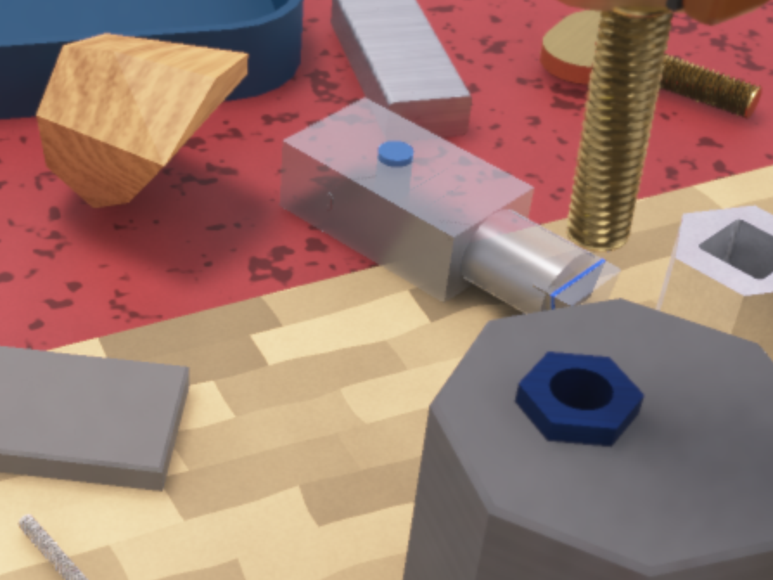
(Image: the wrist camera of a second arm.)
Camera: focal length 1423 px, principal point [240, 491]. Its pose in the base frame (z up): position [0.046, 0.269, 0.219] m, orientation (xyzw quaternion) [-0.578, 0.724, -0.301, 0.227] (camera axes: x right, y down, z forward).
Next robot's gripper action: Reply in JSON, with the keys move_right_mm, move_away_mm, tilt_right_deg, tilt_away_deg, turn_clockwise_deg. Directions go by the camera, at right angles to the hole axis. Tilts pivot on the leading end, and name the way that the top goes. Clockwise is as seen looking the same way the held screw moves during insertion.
{"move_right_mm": 2.7, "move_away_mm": -2.6, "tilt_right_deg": 3, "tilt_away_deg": 2, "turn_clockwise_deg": 0}
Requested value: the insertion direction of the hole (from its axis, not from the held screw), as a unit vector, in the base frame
[0.00, 0.00, -1.00]
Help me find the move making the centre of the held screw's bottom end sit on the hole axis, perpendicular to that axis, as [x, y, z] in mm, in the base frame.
[-3.6, -1.0, 0.0]
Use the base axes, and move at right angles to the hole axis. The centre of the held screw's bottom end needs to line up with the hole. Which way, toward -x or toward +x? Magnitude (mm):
3.6 mm -x
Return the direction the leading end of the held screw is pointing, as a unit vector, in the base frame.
[0.00, -0.05, -1.00]
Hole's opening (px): [581, 388]
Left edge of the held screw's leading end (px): [566, 229]
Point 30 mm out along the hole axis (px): [629, 201]
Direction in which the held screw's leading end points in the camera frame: [0.03, 0.69, 0.72]
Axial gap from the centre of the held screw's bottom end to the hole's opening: 22.8 mm
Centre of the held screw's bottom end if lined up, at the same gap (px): [616, 250]
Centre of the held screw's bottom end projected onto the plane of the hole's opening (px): [564, 372]
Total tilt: 3°
